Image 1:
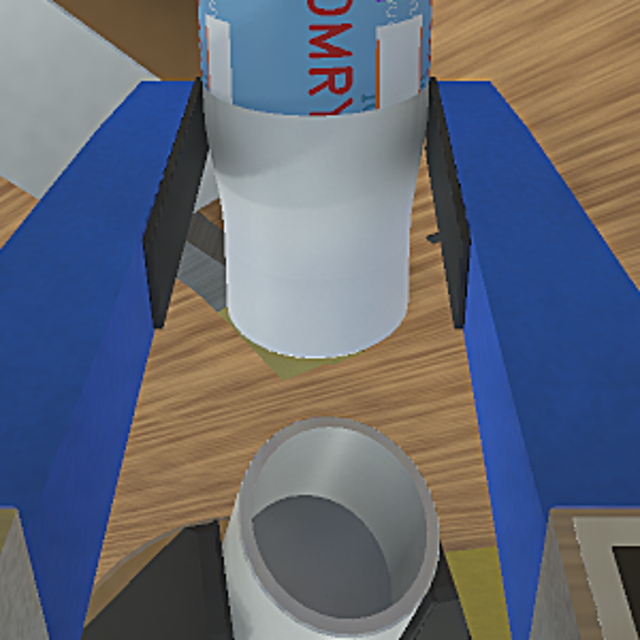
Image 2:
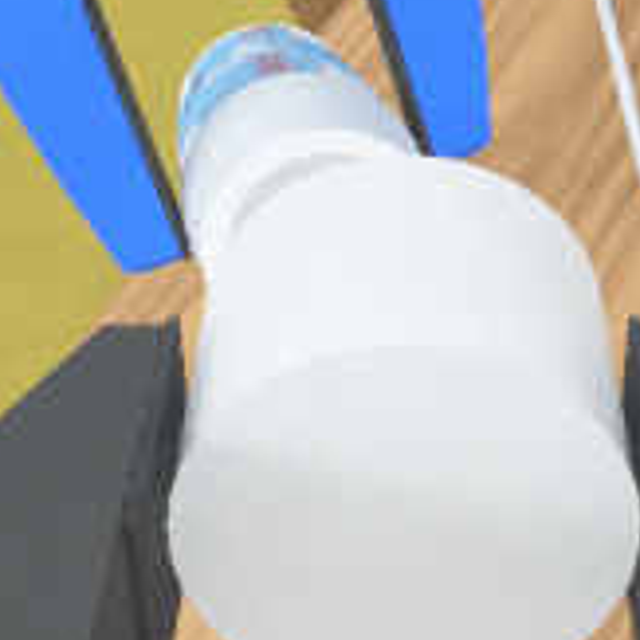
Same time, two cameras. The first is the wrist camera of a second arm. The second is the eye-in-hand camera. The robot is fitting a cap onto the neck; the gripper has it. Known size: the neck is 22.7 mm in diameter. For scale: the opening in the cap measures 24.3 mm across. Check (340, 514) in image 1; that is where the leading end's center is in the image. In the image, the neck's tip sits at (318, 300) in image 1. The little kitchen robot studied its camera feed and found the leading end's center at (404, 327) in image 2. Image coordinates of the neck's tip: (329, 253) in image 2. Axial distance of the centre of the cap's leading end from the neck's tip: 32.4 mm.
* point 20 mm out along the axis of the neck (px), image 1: (319, 432)
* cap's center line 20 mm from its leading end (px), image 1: (309, 585)
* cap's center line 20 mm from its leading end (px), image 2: (404, 515)
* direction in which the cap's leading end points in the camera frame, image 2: [0.00, -0.53, 0.85]
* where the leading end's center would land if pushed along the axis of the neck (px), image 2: (354, 233)
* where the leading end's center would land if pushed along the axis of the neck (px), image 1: (340, 304)
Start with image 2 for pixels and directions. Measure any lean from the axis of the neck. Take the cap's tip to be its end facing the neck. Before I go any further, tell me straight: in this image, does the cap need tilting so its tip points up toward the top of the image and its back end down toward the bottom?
No
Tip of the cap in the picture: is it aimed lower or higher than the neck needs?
higher
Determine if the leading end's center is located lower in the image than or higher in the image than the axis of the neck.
higher
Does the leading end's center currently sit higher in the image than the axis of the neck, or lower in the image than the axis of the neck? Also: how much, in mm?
higher, 1.8 mm
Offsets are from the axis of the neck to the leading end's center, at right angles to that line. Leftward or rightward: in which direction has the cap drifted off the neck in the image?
Rightward
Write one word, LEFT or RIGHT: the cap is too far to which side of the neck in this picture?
RIGHT
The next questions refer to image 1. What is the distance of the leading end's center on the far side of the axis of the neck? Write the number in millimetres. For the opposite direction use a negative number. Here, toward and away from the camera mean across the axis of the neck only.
-1.0
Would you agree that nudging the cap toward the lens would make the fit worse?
Yes
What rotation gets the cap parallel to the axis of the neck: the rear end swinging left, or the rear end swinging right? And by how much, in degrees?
right, 13°
